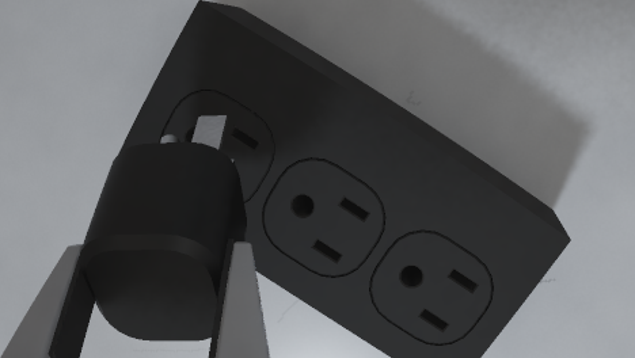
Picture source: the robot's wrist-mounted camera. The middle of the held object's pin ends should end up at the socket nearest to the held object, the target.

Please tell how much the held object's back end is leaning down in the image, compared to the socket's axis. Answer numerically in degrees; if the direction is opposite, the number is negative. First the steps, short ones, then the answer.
Leading end at (195, 140)
30 mm back along its center line: (170, 236)
If it were straight, that would be at (139, 161)
The difference has a component of 82.3 px down in the image
At about 5.15 px/mm, that's 82.3 / 5.15 = 16.0 mm
Its back end leans asin(16.0 / 30) = 32° that way, so its leading end points up in the image
So: 32
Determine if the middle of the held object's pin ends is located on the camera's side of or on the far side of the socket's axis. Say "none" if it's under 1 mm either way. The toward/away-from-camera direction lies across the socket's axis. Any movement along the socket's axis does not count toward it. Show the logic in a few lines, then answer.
Leading end at (195, 140), socket at (214, 149)
Gap along the axis ≈ 13.3 mm
Pushed straight in, it lands at (214, 133)
Its miss has a component of 5.8 px towards the camera
Scale that way ≈ 3.8 px/mm
Offset = 5.8 / 3.8 = 1.5 mm
So: Camera's side
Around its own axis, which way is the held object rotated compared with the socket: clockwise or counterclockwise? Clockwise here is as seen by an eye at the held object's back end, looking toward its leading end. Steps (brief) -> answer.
Across its leading end, its midline runs from (161, 141) to (230, 139)
Matched to the socket, that would run from (162, 127) to (228, 153)
So it's rolled about 30° counterclockwise
So: Counterclockwise
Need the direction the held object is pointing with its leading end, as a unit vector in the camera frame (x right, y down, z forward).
[0.00, -0.78, 0.63]
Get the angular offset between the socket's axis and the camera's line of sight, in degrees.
21 deg
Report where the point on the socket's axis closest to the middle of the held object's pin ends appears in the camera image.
(195, 157)
